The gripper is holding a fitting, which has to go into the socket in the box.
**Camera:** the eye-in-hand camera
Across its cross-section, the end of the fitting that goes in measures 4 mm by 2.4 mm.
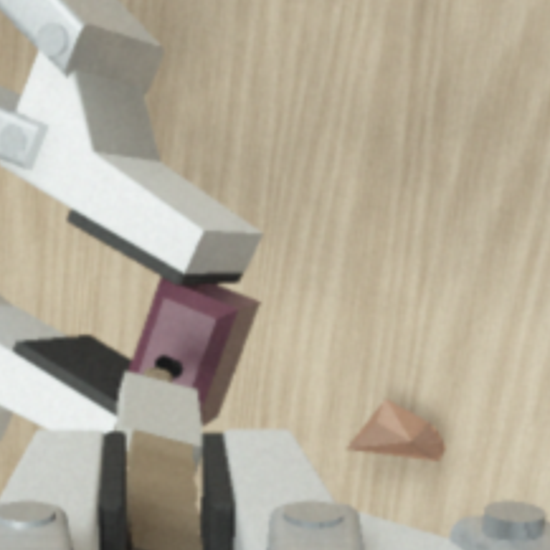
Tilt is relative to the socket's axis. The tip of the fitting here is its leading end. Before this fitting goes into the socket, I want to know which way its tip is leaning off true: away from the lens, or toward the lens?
Away from the lens
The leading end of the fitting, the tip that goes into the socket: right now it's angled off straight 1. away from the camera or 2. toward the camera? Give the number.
1
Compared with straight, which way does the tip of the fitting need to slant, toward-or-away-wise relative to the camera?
Toward the camera
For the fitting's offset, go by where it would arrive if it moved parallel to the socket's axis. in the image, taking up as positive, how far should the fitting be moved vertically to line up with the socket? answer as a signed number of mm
+1 mm
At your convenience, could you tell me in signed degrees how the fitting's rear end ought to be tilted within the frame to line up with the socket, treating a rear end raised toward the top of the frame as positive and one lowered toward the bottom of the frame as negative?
+14°
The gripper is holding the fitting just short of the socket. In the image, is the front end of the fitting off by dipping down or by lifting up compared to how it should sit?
up
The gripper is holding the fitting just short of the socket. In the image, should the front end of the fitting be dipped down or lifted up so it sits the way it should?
down
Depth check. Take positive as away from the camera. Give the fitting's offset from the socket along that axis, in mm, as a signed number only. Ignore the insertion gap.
-2
